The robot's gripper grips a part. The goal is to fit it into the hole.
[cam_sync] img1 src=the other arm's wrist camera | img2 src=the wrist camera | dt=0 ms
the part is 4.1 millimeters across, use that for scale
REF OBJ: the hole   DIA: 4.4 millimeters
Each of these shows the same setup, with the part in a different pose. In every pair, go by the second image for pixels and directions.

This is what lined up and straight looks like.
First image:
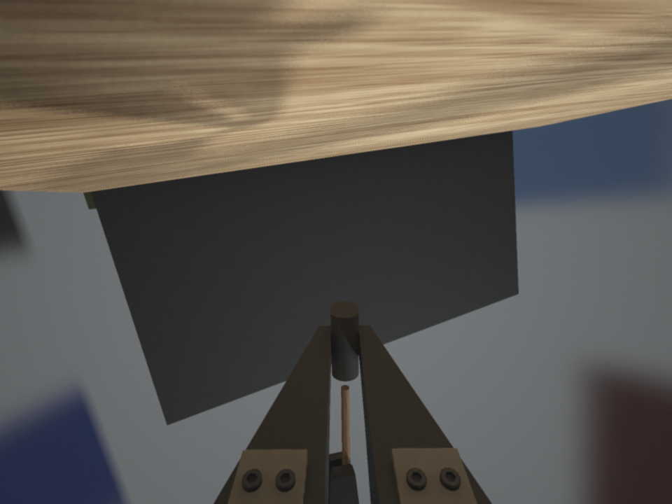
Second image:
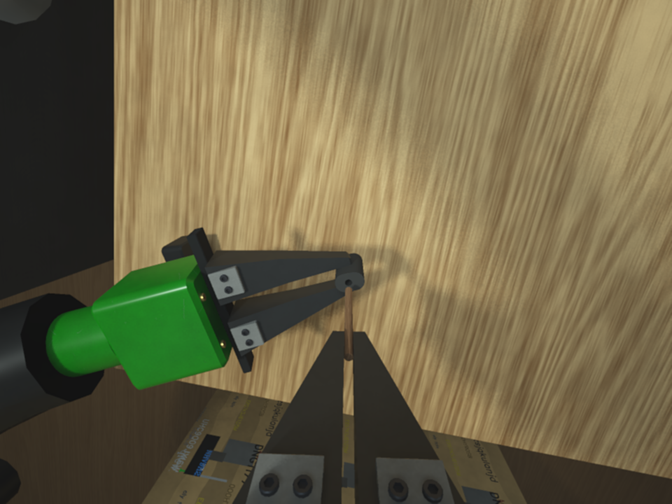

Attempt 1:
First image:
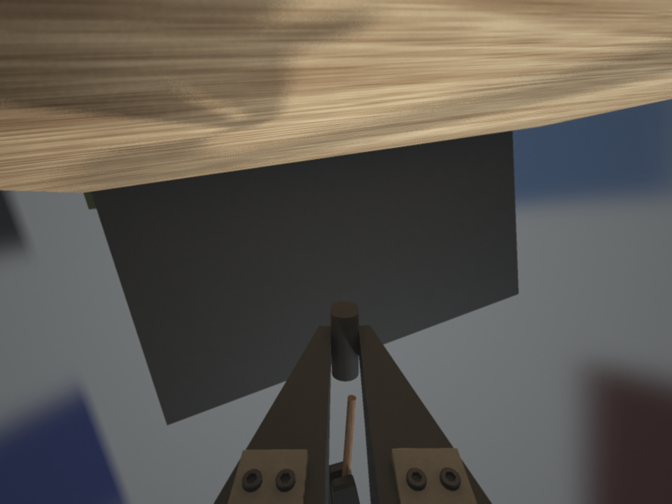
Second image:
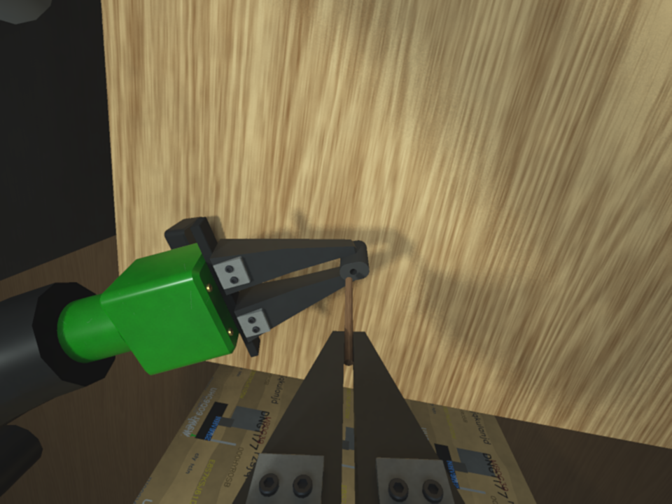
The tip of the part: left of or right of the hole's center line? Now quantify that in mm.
left, 2.8 mm
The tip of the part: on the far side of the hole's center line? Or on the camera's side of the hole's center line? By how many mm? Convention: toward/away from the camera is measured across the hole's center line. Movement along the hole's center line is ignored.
camera's side, 2.7 mm
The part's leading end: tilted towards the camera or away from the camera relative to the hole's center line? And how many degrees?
towards, 4 deg
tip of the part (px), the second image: (349, 279)

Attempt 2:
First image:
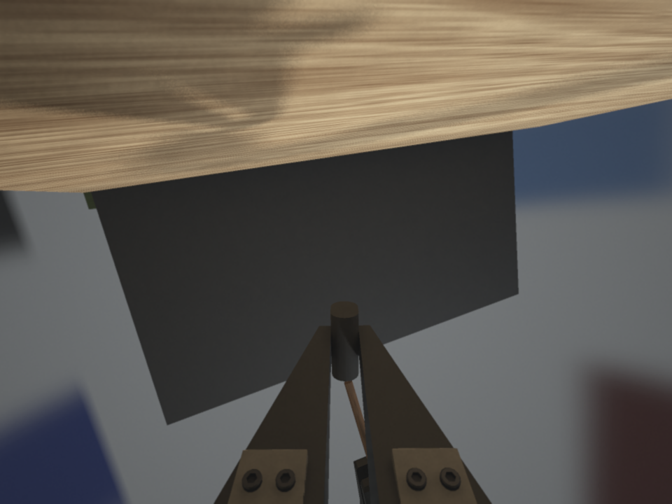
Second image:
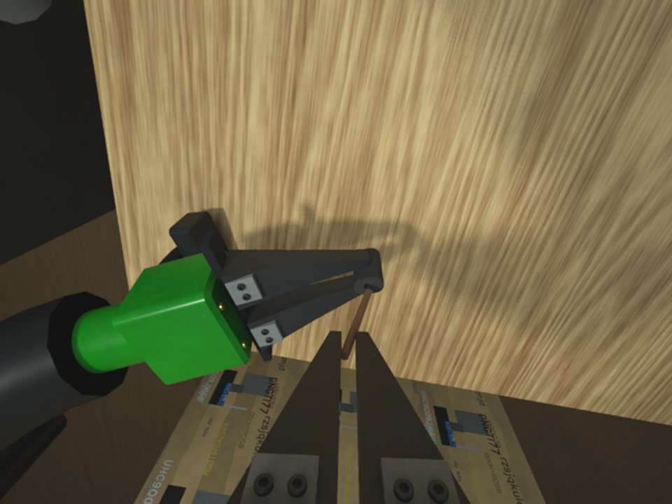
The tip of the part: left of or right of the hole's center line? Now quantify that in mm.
right, 0.3 mm
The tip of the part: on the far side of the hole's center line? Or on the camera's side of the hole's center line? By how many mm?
camera's side, 1.5 mm
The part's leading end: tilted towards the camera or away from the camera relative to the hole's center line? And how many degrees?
away, 15 deg
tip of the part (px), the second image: (368, 291)
